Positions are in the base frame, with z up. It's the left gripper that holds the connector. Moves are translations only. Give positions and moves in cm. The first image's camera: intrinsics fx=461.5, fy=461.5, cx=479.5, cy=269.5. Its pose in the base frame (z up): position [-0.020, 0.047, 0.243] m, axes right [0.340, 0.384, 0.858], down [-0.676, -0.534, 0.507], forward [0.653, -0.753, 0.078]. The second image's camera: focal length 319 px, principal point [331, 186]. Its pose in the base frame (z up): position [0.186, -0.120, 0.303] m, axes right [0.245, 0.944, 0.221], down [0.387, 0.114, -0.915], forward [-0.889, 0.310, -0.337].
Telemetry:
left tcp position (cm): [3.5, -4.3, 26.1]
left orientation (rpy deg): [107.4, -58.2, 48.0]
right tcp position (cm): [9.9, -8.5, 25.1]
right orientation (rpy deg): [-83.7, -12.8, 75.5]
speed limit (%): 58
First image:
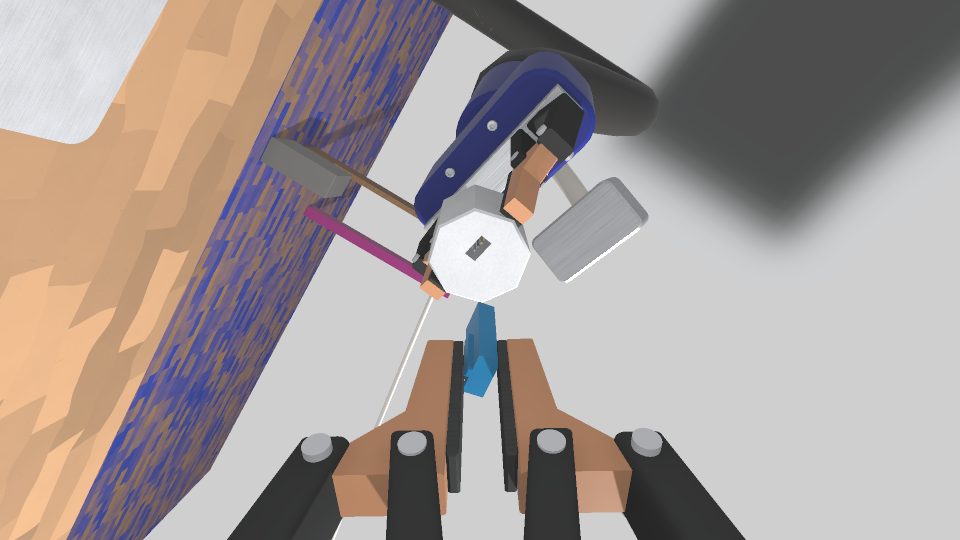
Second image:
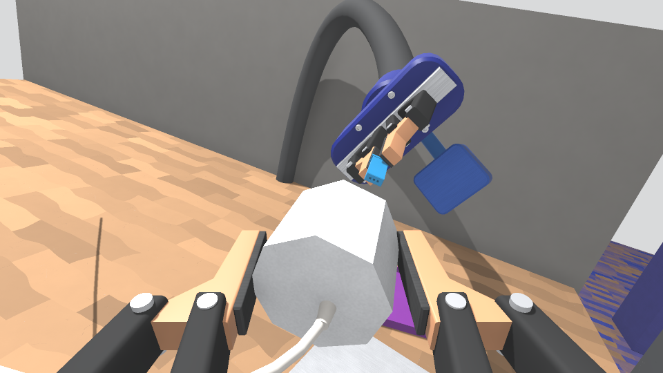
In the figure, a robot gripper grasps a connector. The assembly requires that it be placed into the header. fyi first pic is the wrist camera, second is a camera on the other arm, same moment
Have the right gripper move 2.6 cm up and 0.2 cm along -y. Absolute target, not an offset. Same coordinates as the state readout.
[9.9, -8.7, 27.7]
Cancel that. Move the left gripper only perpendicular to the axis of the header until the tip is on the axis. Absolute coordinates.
[3.4, -4.5, 26.2]
